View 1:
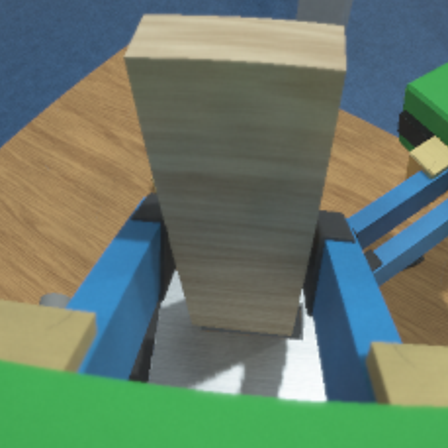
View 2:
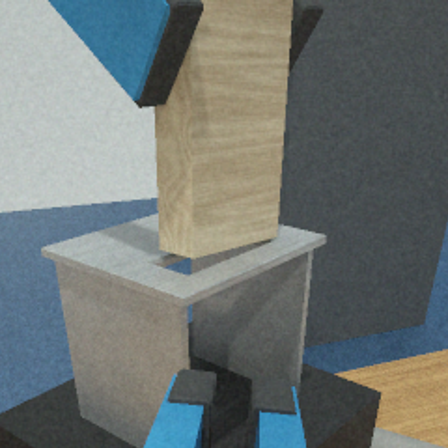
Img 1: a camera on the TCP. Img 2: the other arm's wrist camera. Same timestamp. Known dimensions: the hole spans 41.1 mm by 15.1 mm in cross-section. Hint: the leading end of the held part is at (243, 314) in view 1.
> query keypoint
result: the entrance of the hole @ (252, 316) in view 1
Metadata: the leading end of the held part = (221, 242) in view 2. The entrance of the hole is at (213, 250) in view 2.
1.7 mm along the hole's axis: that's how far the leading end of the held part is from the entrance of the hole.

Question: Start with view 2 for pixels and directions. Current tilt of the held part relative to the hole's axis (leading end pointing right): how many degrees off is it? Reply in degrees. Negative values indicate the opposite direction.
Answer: -0.8
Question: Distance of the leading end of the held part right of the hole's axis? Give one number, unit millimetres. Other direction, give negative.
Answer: 2.3
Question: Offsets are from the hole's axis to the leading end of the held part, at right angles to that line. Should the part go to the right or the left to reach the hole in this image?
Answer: The left
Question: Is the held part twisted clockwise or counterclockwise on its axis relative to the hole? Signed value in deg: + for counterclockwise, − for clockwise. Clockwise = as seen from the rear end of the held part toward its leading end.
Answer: -2.4
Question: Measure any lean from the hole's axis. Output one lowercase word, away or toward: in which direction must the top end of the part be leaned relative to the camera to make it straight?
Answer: toward
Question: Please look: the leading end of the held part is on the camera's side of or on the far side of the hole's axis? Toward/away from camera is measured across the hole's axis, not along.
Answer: Far side
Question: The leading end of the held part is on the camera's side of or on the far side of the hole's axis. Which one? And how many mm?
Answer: Far side, 2.7 mm
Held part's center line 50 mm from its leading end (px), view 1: (242, 253)
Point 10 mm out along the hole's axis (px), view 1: (254, 306)
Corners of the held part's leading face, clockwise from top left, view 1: (197, 292), (294, 303), (291, 335), (192, 324)
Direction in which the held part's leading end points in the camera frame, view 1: [0.02, 0.49, 0.87]
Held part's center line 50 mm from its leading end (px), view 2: (224, 57)
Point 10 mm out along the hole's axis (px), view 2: (213, 218)
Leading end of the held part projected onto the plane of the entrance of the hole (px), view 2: (221, 248)
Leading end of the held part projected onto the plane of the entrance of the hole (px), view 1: (243, 315)
